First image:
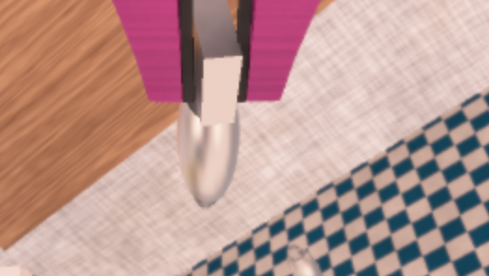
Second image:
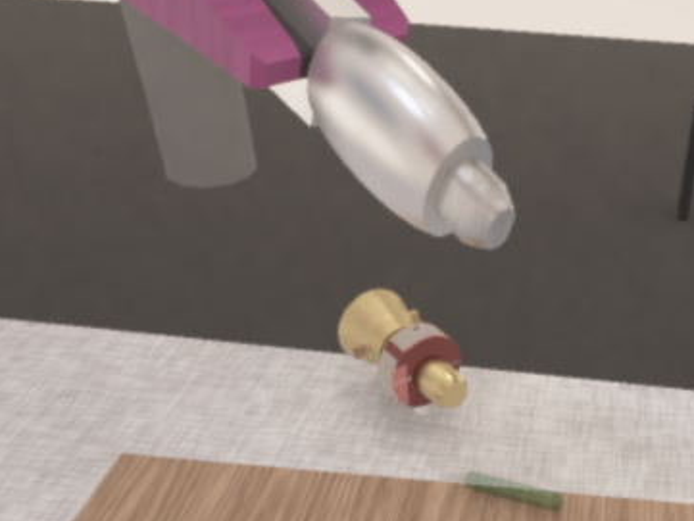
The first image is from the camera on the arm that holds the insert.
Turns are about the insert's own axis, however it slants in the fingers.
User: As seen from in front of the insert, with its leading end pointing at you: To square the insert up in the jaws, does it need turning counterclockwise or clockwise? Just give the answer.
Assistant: counterclockwise
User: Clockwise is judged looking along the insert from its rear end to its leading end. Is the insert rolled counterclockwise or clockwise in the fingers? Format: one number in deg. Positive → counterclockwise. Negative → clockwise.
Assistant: 9.6
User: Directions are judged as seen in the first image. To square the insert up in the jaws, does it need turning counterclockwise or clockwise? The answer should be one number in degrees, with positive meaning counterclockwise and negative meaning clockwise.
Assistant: -9.6
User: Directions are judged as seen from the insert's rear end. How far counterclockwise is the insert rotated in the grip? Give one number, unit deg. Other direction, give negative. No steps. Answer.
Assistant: 9.6
